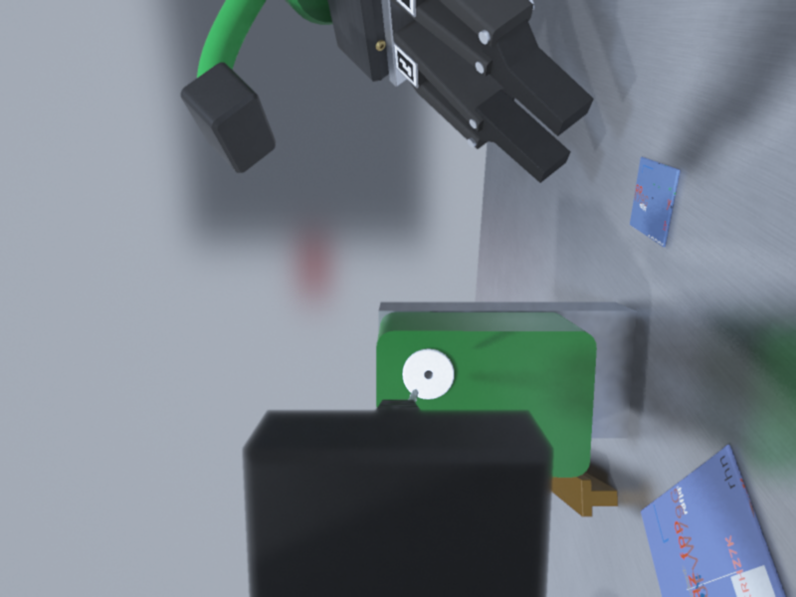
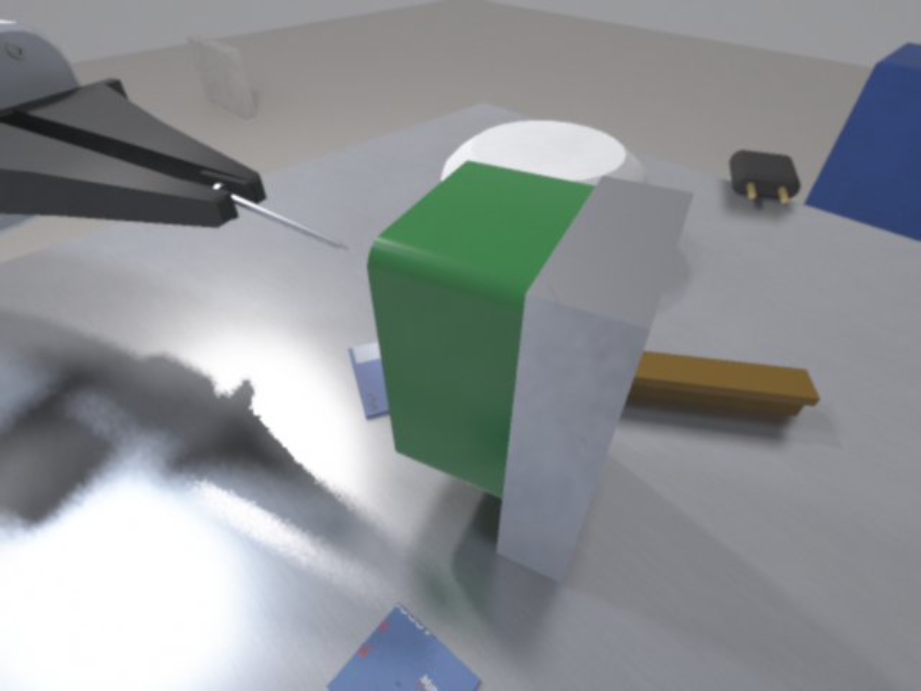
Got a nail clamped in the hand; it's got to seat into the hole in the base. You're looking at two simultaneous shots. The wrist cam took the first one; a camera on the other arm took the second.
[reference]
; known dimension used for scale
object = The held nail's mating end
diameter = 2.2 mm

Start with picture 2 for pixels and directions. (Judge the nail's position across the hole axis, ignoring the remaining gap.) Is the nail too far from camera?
No

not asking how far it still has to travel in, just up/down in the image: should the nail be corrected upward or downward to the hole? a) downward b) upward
a

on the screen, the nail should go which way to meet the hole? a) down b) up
a

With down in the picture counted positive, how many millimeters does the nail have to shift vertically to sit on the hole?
3 mm

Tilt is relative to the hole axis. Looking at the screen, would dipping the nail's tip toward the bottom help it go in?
No

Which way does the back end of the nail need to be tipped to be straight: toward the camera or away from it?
The back end needs to be tipped away from the camera.

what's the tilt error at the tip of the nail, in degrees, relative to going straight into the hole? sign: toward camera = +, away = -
-5°

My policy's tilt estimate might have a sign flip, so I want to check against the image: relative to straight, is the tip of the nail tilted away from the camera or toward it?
The tip is tilted away from the camera.
